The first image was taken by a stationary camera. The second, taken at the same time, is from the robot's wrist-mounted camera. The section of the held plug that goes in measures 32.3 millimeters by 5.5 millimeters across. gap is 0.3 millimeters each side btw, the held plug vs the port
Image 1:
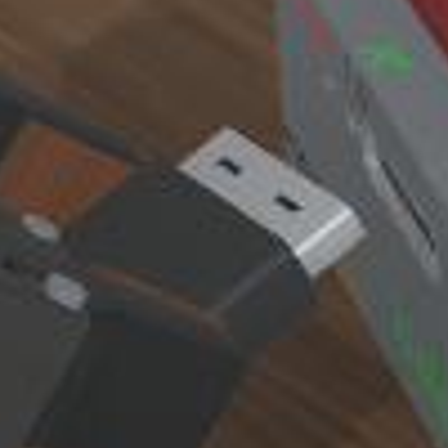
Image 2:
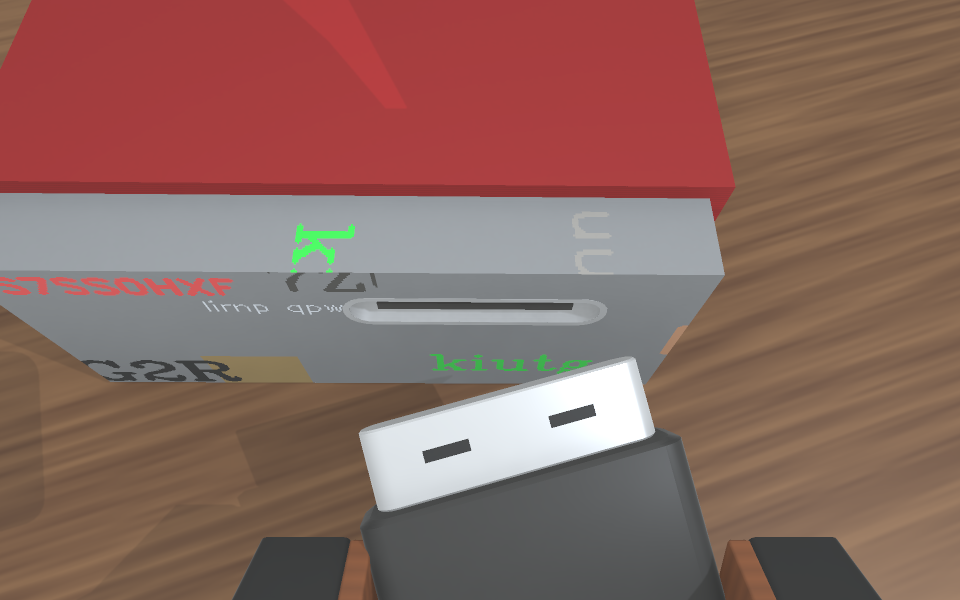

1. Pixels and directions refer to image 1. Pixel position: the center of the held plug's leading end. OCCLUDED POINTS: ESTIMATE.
[294, 179]
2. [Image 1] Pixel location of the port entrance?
[399, 202]
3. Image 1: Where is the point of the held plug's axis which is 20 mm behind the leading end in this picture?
[168, 283]
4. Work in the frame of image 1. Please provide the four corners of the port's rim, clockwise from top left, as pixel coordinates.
[362, 123], [435, 240], [438, 286], [365, 166]
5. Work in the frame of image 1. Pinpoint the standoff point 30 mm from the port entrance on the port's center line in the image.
[160, 243]
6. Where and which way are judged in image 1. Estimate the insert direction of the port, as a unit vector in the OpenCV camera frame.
[0.98, -0.14, 0.14]
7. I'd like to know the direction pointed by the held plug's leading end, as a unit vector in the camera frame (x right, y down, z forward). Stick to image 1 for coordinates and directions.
[0.78, -0.58, 0.24]
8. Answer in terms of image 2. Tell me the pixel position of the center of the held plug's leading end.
[497, 393]
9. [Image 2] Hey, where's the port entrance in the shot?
[475, 312]
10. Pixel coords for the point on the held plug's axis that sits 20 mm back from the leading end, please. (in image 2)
[543, 566]
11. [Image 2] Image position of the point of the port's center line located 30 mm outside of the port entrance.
[474, 556]
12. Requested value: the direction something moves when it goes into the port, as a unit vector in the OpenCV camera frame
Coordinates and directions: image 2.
[0.00, -0.89, 0.46]
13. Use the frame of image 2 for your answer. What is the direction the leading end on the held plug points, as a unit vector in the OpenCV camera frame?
[-0.26, -0.97, 0.04]
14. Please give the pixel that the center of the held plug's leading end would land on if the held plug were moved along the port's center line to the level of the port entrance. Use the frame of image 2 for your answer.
[496, 288]
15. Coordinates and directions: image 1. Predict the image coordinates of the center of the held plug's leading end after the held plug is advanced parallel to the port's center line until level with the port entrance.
[402, 161]
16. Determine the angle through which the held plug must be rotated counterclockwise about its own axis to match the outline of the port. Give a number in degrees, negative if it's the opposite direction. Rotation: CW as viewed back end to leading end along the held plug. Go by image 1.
-1
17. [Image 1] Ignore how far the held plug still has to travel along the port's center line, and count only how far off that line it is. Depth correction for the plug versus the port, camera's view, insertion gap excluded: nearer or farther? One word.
farther
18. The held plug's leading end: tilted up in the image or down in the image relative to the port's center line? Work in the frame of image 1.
Up
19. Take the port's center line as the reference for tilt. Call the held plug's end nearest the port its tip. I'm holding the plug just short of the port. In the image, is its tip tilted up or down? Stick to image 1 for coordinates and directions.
Up
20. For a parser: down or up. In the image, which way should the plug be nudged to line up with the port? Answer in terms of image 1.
down
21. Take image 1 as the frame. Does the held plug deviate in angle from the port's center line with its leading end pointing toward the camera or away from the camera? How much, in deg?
Away, 3°
